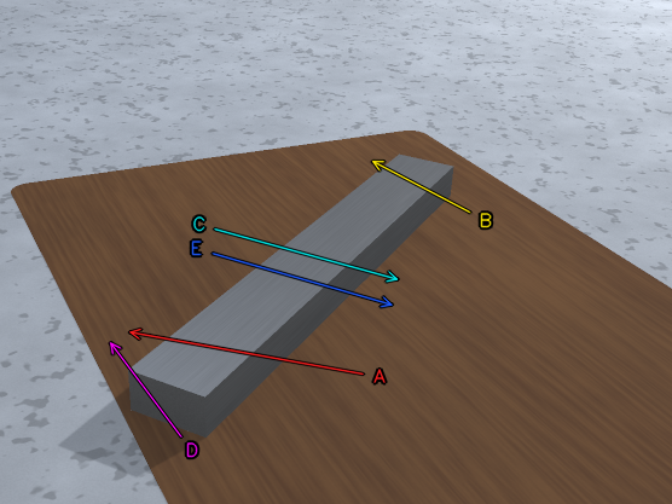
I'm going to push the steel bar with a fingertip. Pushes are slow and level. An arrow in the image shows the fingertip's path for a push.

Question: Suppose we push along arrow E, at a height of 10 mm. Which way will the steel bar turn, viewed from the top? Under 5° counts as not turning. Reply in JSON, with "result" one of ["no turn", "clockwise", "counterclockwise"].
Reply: {"result": "counterclockwise"}
